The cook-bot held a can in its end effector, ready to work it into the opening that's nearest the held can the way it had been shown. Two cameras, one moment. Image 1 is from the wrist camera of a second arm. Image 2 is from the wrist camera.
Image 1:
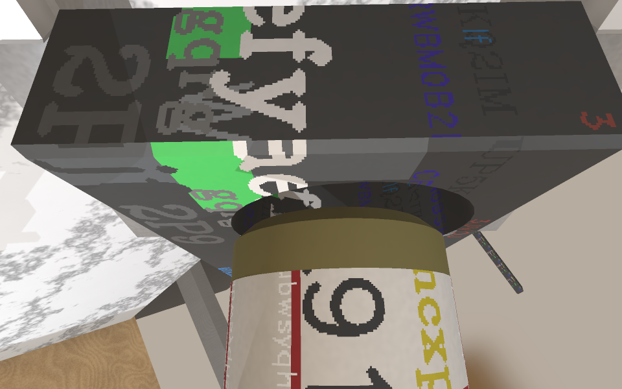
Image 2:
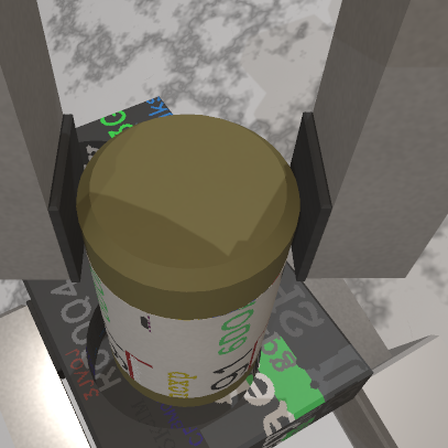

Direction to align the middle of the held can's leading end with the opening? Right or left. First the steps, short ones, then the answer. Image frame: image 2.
Leading end at [185, 335], opening at [173, 338]
Gap along the axis ≈ 1.4 mm
Pushed straight in, it lands at [184, 338]
Its miss has a component of 11.4 px right
Scale that way ≈ 4.92 px/mm
Offset = 11.4 / 4.92 = 2.3 mm
Answer: Left
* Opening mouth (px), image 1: [348, 227]
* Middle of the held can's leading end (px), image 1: [335, 234]
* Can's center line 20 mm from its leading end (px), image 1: [343, 387]
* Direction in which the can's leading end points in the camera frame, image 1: [-0.02, -0.93, 0.36]
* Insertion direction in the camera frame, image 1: [-0.02, -0.93, 0.36]
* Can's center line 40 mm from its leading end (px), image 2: [187, 219]
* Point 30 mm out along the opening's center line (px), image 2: [171, 261]
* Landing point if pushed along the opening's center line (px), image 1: [335, 226]
